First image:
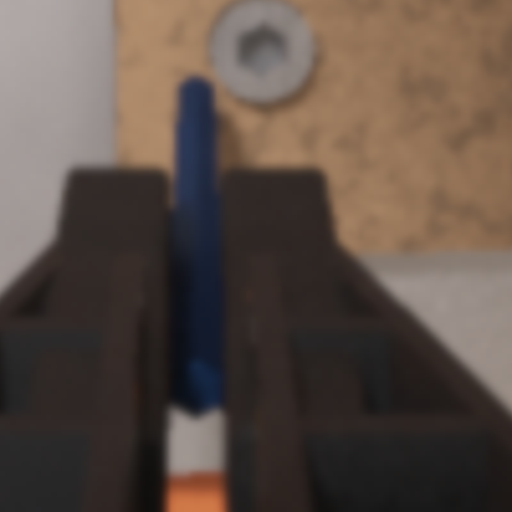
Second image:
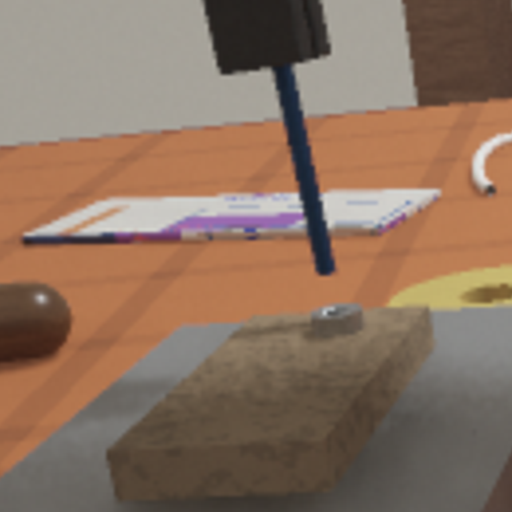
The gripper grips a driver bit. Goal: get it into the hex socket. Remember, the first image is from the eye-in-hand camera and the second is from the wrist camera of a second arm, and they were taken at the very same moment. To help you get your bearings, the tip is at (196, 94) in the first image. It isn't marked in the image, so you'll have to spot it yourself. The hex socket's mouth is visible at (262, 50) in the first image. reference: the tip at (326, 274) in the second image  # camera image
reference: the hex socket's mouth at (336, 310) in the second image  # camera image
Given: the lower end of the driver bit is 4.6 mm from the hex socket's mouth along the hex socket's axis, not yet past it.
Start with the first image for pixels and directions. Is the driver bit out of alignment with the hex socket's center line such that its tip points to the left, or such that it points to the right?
Right

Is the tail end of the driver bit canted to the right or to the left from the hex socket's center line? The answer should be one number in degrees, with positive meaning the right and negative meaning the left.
-4

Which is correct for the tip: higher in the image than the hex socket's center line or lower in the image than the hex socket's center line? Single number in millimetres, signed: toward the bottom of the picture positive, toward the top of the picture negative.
2.4

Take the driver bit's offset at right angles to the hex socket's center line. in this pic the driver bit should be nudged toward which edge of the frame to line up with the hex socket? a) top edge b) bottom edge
a

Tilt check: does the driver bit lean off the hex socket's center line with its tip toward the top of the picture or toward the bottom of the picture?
Up

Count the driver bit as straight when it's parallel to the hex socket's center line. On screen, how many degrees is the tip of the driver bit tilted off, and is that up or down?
4°, up

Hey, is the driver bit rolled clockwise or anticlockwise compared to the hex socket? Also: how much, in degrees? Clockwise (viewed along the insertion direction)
Hard to tell from this view: somewhere between 15° clockwise and 14° anticlockwise. A closer look or another angle would help.

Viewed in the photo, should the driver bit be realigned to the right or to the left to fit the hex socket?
Right

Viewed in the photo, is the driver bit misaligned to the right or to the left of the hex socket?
Left
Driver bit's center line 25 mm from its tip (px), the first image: (196, 206)
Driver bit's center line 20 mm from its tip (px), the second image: (300, 152)
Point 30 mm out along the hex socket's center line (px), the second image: (305, 125)
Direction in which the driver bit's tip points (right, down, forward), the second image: [0.16, 0.95, 0.28]
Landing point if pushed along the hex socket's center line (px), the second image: (331, 301)
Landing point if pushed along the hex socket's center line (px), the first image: (191, 81)
